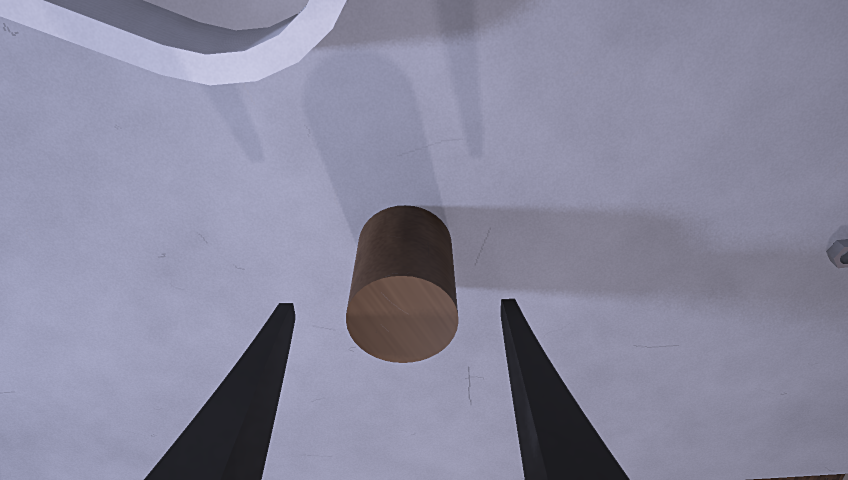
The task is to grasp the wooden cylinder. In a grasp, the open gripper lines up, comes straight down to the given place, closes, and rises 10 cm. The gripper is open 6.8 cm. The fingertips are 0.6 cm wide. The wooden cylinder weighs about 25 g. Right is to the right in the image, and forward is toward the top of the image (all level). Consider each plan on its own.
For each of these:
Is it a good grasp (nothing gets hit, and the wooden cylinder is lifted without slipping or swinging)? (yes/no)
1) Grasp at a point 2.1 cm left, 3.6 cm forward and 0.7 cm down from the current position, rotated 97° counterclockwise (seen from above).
no
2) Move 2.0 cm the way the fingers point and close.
yes
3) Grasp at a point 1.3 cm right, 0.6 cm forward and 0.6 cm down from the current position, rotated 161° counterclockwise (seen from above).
yes
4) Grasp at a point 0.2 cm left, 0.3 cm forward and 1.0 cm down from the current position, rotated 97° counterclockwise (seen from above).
yes
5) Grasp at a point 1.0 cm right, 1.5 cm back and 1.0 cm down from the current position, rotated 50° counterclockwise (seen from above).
no
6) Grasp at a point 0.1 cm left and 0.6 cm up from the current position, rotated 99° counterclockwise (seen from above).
yes
